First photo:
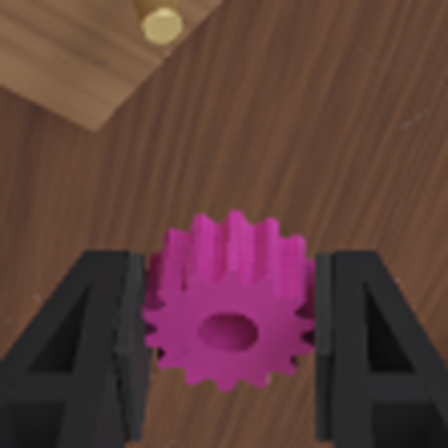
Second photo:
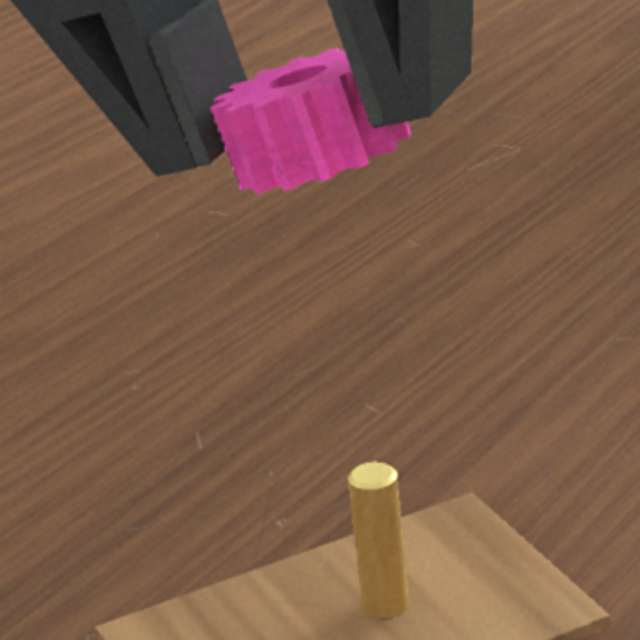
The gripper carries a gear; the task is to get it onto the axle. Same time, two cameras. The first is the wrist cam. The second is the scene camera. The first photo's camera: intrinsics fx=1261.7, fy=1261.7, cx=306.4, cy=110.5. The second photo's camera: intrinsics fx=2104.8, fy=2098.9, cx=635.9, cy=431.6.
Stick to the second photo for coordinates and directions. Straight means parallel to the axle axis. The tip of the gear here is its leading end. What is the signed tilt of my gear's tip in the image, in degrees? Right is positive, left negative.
13°
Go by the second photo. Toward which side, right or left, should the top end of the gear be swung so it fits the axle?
right
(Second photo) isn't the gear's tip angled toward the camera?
yes
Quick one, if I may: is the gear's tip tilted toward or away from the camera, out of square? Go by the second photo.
Toward
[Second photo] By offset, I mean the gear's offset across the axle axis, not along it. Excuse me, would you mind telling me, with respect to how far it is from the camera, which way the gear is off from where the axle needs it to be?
Too near the camera
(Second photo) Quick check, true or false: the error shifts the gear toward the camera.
True
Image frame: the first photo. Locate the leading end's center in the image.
(232, 273)
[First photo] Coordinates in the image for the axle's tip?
(162, 29)
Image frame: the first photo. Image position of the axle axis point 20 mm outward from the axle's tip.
(191, 118)
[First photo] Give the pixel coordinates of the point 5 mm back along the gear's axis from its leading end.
(230, 303)
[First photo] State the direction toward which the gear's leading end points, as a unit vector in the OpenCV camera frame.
[0.00, -0.61, 0.79]
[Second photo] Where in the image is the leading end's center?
(325, 157)
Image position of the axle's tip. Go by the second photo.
(372, 472)
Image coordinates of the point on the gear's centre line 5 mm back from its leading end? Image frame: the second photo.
(310, 115)
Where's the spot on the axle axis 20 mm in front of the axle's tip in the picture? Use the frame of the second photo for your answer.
(358, 331)
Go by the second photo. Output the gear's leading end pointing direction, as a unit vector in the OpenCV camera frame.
[0.27, 0.88, 0.39]
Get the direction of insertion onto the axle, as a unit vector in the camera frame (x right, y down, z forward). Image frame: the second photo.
[0.02, 0.86, 0.52]
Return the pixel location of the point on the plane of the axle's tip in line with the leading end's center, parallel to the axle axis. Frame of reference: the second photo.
(359, 489)
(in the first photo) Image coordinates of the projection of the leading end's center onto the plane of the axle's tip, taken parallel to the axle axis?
(162, 50)
